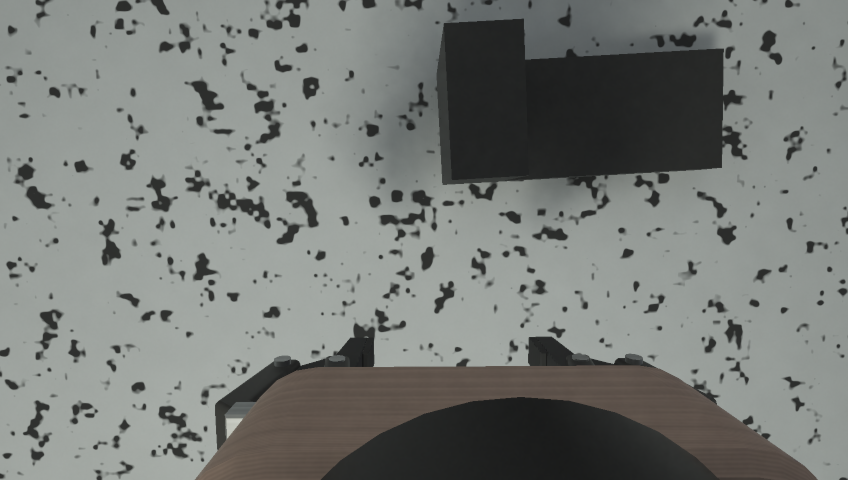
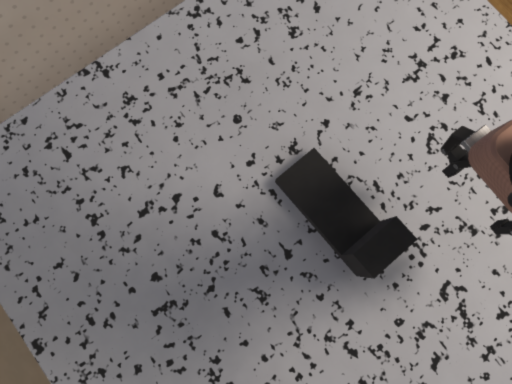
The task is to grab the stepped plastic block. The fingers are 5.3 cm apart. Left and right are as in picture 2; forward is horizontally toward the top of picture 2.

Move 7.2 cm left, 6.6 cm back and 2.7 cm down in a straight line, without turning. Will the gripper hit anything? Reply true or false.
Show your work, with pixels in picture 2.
Path of the gripper's tip: (472, 199) to (383, 275)
Height above the table: 6.7 cm to 4.0 cm
After 5.8 cm, a finger hits the stepped plastic block at (400, 221).
Answer: true
